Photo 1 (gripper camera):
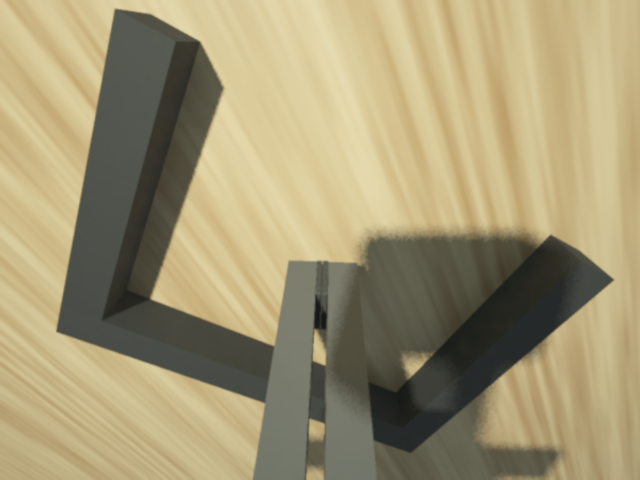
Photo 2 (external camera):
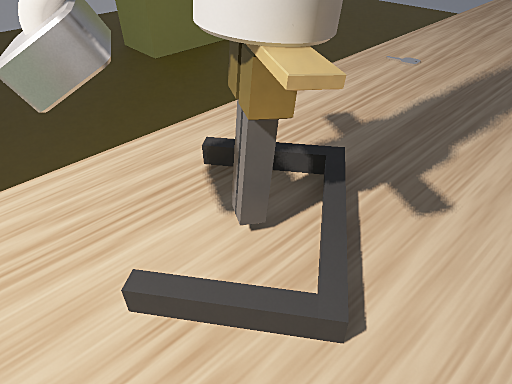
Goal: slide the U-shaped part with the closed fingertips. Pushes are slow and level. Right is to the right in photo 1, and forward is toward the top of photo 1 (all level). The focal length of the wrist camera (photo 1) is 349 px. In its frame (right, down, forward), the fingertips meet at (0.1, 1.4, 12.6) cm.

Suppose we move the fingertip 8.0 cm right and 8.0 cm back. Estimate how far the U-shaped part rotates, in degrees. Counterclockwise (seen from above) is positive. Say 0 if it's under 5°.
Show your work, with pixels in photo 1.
The push goes from (322, 278) to (492, 419).
In photo 1, it goes mostly right.
The center of mass is at (294, 323).
The push's line passes above the center of mass.
Pushing right, above the center of mass, turns it clockwise.
Answer: -8
